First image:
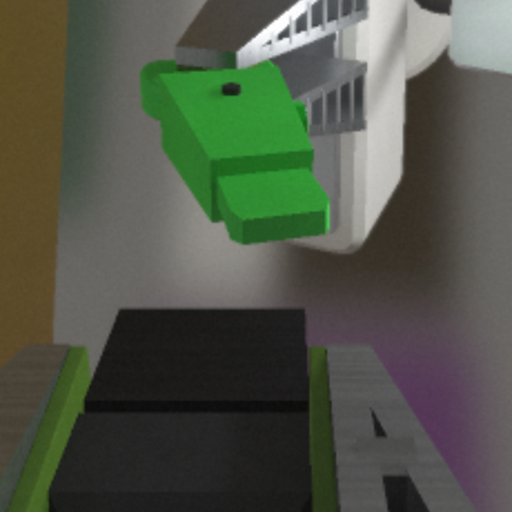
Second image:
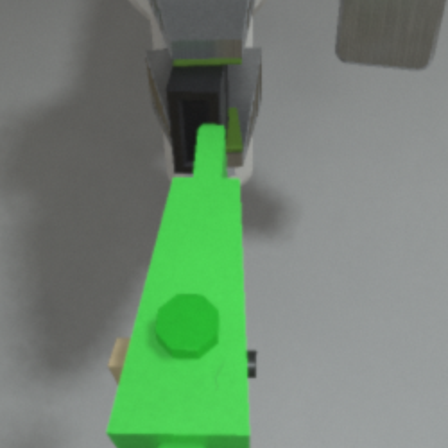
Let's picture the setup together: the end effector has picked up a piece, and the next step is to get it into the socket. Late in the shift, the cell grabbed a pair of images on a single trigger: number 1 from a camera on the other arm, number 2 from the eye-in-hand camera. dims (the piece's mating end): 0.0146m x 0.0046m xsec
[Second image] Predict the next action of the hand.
Tilt the piece's rear end 3° left and 14° towards the camera, pivoting on its tip. Shift the piece 4.2 mm left and 9.2 mm away from the camera. Then slide it straight in.
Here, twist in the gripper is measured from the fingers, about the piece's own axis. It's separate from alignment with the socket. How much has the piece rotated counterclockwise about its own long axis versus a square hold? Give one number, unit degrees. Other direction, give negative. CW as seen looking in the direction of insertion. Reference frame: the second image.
0
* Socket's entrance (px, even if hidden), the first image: [213, 349]
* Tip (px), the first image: [285, 227]
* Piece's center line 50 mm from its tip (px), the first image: [225, 115]
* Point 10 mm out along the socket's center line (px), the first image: [221, 300]
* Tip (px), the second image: [214, 148]
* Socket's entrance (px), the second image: [195, 134]
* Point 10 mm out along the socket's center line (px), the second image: [190, 159]
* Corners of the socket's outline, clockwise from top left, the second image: [181, 103], [205, 103], [209, 164], [186, 163]
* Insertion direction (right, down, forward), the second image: [0.00, -0.64, 0.76]
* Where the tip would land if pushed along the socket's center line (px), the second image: [221, 101]
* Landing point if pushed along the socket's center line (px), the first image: [284, 304]
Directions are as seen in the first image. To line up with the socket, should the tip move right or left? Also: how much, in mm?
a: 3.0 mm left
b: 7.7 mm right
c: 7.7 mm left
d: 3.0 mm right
c
